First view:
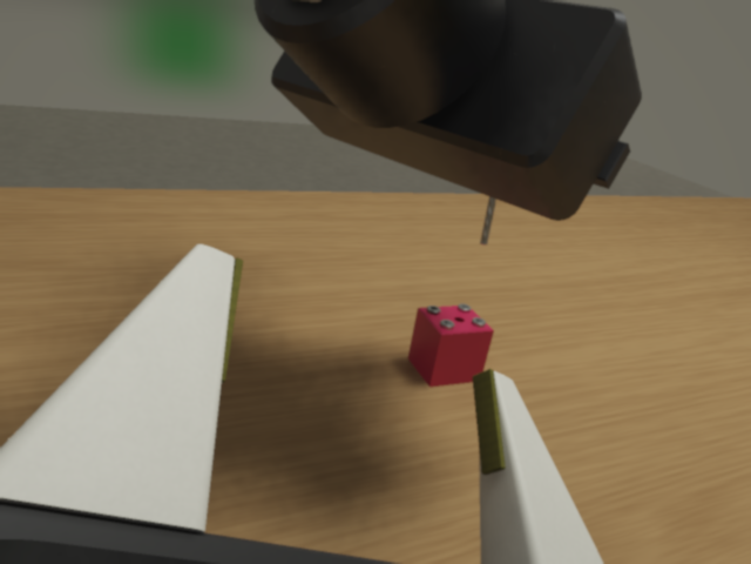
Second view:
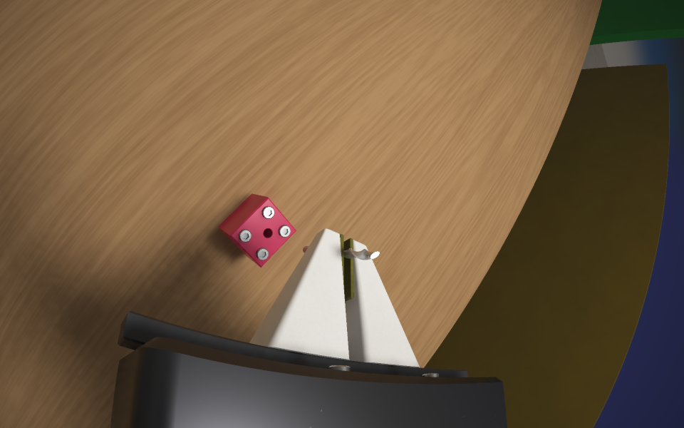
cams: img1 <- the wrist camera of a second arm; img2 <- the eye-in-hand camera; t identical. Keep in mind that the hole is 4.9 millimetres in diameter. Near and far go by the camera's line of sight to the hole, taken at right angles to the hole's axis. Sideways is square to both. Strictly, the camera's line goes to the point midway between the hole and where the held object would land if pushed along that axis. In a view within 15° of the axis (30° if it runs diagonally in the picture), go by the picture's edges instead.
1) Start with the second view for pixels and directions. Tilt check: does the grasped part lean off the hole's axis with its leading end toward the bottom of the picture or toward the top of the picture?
Down

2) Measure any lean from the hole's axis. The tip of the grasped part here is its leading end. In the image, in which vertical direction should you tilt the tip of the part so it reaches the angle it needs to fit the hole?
Up

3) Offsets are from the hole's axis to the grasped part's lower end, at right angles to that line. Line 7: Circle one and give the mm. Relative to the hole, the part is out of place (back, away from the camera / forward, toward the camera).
Back, away from the camera, 3 mm

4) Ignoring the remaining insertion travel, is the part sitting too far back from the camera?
Yes.

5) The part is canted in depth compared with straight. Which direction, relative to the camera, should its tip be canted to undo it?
Toward the camera

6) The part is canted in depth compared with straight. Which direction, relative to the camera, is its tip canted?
Away from the camera
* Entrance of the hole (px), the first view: [459, 319]
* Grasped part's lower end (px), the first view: [483, 244]
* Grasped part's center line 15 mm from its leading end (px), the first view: [490, 210]
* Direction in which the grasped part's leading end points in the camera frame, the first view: [-0.15, 0.96, 0.24]
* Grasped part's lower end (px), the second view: [306, 249]
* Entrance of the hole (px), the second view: [267, 233]
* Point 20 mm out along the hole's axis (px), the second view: [282, 240]
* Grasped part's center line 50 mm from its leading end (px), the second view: [374, 255]
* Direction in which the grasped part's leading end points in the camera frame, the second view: [-0.48, 0.06, 0.87]
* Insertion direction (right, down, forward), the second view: [-0.54, -0.12, 0.84]
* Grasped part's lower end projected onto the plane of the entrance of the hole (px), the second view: [273, 234]
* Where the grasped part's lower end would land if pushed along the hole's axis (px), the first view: [464, 321]

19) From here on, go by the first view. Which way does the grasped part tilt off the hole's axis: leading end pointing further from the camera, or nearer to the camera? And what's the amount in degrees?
Nearer, 11°

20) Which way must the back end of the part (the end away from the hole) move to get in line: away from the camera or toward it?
Toward it
